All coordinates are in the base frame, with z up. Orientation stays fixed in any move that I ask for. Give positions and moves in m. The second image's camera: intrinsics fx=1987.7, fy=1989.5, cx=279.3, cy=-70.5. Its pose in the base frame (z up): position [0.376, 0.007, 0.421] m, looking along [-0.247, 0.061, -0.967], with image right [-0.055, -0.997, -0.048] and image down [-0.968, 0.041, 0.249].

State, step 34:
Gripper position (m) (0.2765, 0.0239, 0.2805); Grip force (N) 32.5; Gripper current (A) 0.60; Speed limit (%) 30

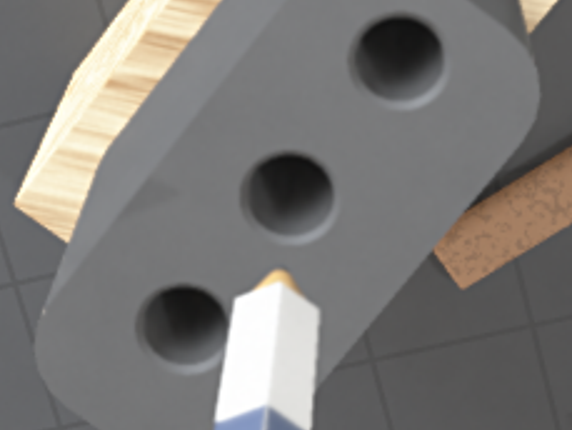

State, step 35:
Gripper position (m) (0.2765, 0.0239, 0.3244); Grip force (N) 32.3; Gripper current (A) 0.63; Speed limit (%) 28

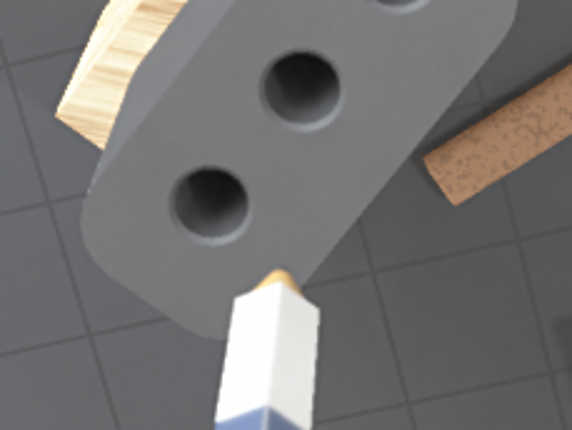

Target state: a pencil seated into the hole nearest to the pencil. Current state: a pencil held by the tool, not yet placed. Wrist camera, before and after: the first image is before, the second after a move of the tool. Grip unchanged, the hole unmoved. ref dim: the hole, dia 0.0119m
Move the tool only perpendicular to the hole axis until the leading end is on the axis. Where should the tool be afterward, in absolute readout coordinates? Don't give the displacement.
(0.2764, 0.0239, 0.3244)
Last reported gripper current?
0.63 A
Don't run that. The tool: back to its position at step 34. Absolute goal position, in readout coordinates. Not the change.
(0.2765, 0.0239, 0.2805)
